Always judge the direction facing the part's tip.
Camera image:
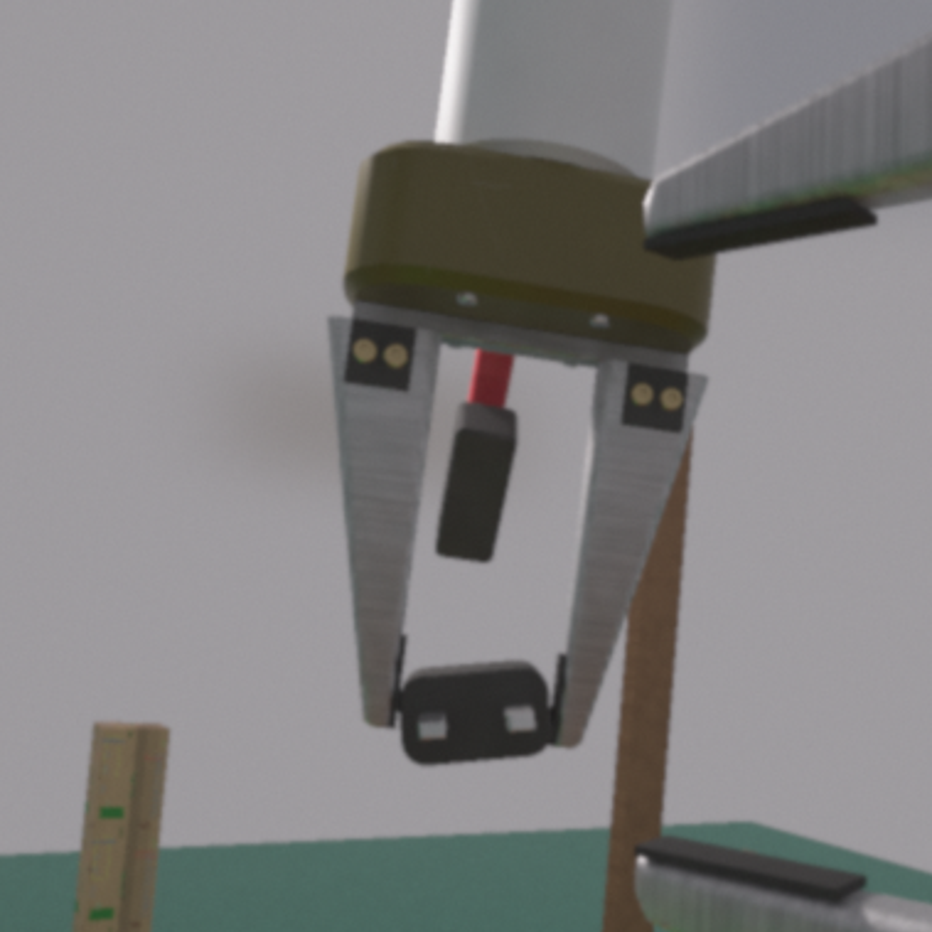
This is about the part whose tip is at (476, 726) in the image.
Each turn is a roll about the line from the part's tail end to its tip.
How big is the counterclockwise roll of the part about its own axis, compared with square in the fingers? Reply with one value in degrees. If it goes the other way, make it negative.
+12
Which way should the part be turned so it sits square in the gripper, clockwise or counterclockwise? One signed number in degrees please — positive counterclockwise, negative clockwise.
-12
